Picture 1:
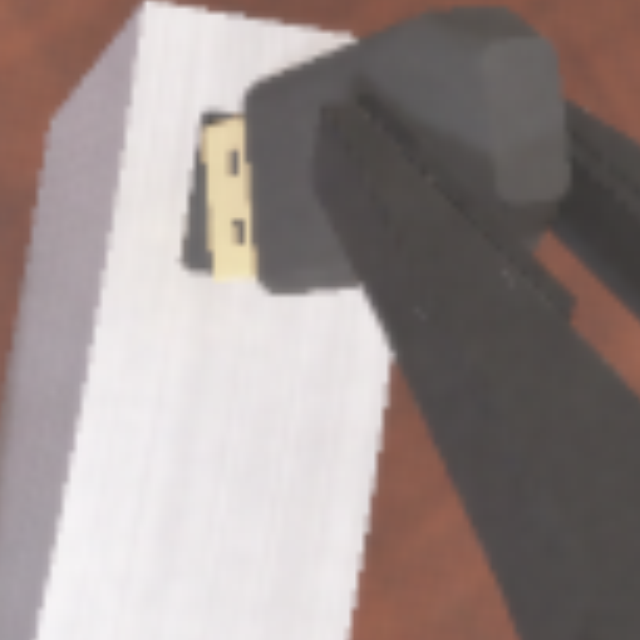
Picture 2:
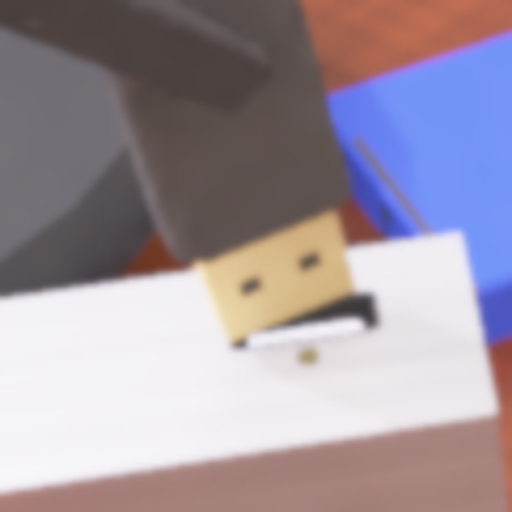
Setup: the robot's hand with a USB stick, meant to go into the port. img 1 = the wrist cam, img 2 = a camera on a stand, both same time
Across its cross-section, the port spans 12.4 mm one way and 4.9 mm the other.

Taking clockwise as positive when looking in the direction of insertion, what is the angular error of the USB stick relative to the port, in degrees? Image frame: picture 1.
-15°

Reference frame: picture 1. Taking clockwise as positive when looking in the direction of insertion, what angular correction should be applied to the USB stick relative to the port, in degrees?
15°

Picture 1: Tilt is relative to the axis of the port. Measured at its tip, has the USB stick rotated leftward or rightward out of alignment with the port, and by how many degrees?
Leftward, 7°

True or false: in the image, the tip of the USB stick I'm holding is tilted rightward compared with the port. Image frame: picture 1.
False

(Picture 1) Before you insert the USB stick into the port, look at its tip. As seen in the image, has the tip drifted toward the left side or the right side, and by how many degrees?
The left side, 7 degrees

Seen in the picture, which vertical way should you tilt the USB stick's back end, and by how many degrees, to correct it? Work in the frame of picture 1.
Up, 7°

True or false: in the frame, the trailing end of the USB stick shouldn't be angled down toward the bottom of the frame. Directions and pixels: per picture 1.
True

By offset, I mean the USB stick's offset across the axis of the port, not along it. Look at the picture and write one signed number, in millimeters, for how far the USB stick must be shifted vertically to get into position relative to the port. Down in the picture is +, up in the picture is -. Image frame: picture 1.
-1 mm

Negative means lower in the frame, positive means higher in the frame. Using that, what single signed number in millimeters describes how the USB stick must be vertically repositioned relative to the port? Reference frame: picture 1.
+1 mm

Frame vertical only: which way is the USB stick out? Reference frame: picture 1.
Toward the bottom
